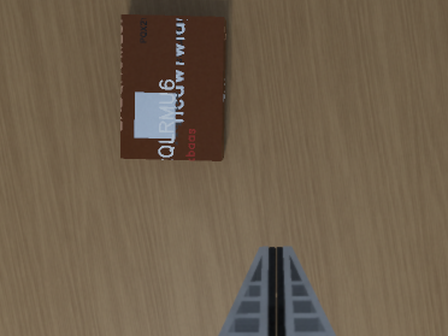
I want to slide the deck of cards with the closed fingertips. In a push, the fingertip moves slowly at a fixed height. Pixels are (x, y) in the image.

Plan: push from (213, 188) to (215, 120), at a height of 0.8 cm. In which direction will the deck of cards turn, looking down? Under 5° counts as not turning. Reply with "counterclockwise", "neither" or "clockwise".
counterclockwise

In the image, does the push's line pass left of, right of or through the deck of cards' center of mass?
Right of it

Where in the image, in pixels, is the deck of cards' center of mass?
(174, 88)

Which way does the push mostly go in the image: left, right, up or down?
up
